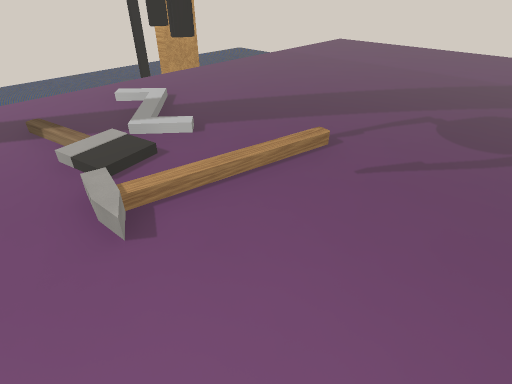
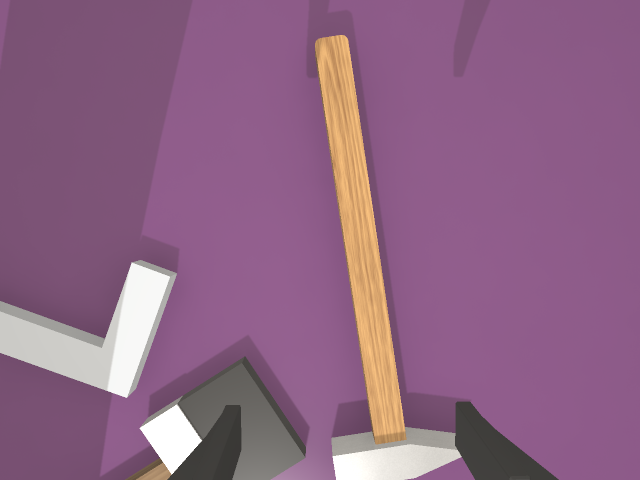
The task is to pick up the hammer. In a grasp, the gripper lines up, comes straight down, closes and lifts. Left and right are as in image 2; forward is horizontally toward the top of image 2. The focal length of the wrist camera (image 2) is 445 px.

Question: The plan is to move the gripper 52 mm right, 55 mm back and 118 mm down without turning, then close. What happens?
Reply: It's held firmly, and lifts cleanly.
